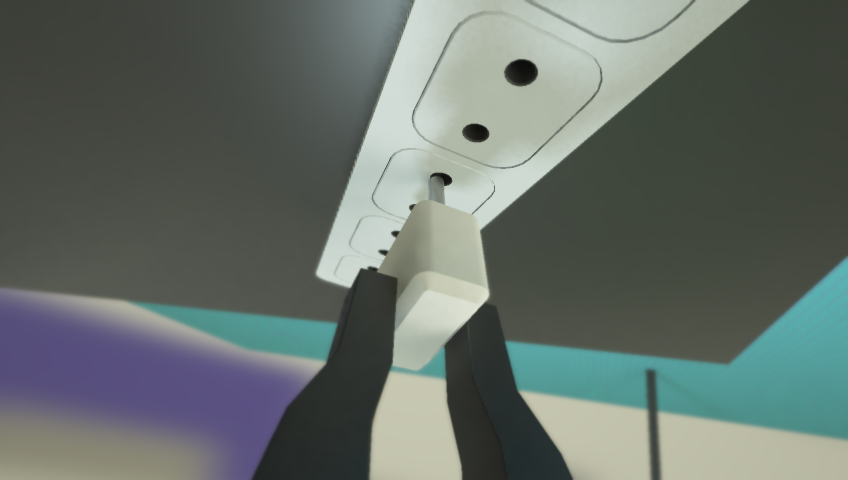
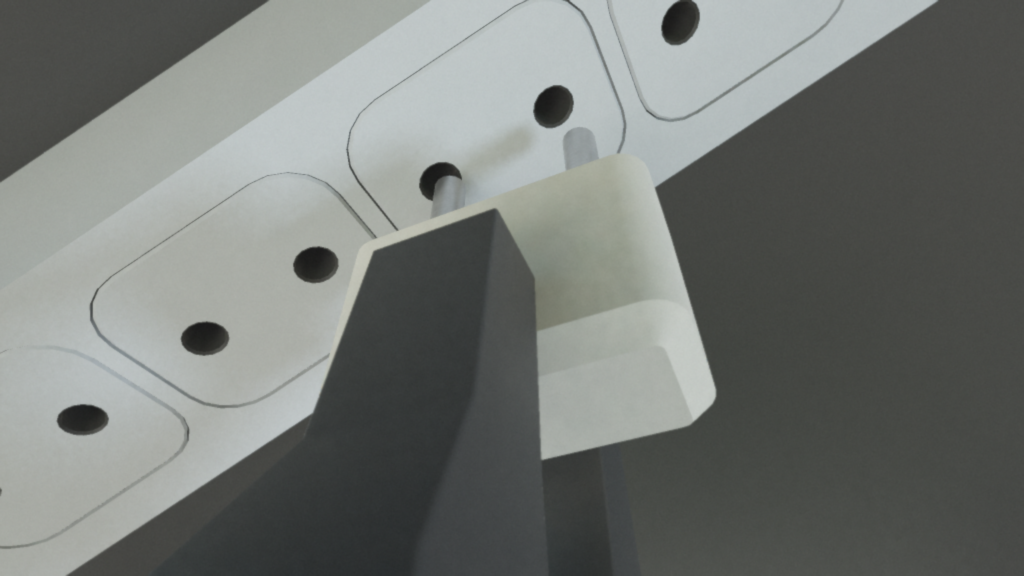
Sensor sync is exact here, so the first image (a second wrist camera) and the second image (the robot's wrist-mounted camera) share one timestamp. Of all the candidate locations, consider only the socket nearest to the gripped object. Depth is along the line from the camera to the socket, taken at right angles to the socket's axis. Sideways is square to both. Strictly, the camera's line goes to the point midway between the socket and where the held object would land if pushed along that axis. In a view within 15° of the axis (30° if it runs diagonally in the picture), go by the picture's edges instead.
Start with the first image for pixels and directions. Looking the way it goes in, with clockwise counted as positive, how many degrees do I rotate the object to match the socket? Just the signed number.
-3
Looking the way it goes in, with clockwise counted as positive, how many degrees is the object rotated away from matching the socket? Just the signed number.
+3
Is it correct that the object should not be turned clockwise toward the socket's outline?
Yes
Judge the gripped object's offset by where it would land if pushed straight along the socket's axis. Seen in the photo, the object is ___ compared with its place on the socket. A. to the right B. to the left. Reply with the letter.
B
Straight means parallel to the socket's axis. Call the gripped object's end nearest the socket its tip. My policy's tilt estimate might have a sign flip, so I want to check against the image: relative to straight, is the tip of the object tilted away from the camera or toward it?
The tip is tilted away from the camera.
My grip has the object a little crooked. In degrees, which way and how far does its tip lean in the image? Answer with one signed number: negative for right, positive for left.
9°
